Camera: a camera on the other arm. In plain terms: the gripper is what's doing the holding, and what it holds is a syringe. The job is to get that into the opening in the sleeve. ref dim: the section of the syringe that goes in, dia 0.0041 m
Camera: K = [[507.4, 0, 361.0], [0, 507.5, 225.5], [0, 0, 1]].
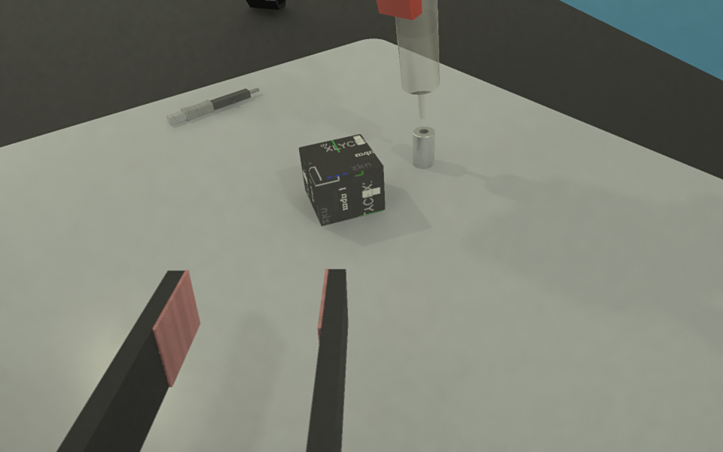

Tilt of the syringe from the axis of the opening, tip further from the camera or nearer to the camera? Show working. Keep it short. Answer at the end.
If it were straight, the syringe would be seen about 63° from end-on
It's seen about 55° from end-on
Its upper end leans 63 - 55 = 8° nearer to the camera, so its tip points further from the camera
=> Further

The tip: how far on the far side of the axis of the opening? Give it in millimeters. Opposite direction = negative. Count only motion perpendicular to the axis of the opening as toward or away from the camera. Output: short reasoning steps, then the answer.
Tip at (422, 117), opening at (423, 131)
Gap along the axis ≈ 8.4 mm
Pushed straight in, it lands at (422, 130)
Its miss has a component of 0.6 px further from the camera
Scale that way ≈ 0.86 px/mm
Offset = 0.6 / 0.86 = 0.7 mm
=> 0.7

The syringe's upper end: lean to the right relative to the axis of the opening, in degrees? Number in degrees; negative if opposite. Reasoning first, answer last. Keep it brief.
Tip at (422, 117)
50 mm back along its center line: (417, 30)
If it were straight, that would be at (424, 24)
The difference has a component of 6.4 px to the left
At about 2.06 px/mm, that's 6.4 / 2.06 = 3.1 mm
Its upper end leans asin(3.1 / 50) = 4° that way, so its tip points to the right
=> -4

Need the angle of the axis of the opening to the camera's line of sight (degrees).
62

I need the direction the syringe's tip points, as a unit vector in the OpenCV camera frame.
[0.14, 0.68, 0.72]

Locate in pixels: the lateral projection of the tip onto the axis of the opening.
(424, 117)

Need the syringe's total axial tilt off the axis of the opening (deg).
9
